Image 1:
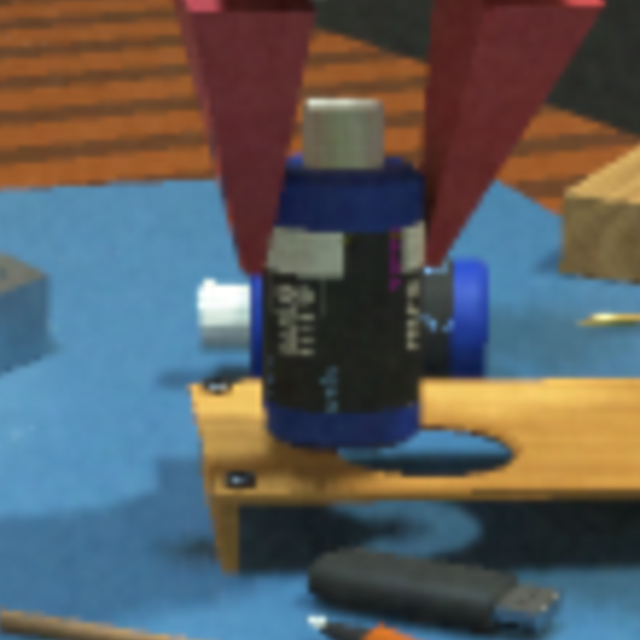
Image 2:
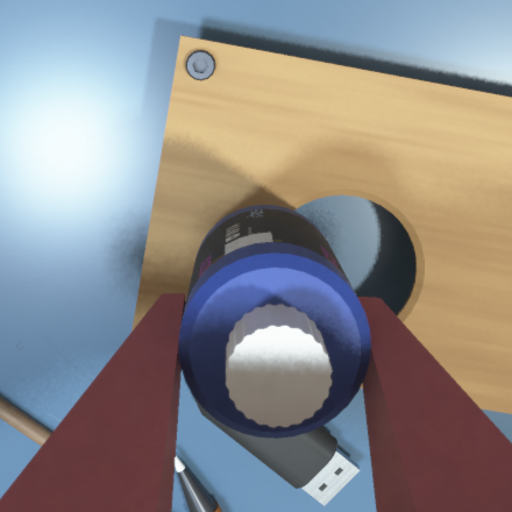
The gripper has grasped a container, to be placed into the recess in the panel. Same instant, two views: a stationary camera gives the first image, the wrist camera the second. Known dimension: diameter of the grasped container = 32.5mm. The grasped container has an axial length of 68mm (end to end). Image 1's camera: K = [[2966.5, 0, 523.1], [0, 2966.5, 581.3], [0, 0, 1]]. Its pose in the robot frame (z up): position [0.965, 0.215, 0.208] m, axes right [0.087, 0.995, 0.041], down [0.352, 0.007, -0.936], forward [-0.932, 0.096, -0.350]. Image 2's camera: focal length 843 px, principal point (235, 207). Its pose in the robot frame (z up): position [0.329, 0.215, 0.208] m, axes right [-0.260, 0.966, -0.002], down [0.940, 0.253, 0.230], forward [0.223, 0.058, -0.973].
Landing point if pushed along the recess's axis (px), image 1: (342, 451)
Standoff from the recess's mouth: 3.5 mm
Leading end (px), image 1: (342, 435)
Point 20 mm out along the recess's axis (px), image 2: (351, 300)
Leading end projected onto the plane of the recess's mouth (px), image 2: (263, 268)
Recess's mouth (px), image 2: (340, 271)
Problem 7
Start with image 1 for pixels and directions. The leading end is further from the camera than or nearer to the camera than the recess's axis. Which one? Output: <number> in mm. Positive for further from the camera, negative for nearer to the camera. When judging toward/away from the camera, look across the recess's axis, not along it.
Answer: -4.6
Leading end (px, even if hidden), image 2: (264, 272)
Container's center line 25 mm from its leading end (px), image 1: (342, 315)
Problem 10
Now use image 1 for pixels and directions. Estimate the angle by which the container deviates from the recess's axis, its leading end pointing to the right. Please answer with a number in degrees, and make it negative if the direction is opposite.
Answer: 1
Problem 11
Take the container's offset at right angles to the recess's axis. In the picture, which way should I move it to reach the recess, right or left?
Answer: right
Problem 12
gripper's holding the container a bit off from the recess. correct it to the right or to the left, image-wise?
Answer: to the right
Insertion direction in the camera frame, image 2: [0.00, -0.23, 0.97]
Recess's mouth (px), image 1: (426, 446)
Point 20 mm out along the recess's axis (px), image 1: (429, 353)
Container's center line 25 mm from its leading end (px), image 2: (268, 301)
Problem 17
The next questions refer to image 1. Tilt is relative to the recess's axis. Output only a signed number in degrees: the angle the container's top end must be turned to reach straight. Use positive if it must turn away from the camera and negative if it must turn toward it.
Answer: -4
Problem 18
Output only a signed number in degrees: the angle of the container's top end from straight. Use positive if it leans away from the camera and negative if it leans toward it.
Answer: 4
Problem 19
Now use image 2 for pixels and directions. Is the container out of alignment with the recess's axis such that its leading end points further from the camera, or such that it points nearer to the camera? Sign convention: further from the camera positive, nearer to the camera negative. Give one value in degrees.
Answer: 4
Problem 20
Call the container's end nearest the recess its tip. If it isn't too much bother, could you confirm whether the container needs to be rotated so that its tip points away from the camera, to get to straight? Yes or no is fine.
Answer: No
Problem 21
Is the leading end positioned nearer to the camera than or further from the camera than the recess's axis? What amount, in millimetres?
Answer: Nearer, 5.3 mm
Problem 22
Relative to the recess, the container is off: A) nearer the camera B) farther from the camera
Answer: A
